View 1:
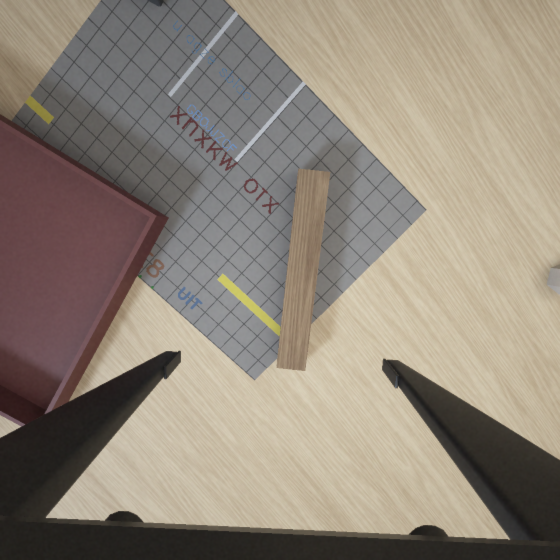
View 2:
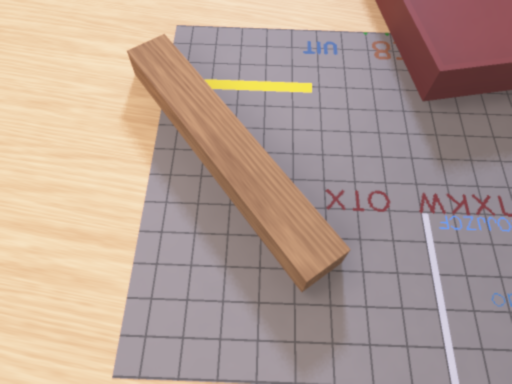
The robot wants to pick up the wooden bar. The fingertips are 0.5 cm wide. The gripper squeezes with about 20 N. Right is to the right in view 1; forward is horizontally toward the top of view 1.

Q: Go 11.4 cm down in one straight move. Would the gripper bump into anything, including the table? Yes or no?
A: No
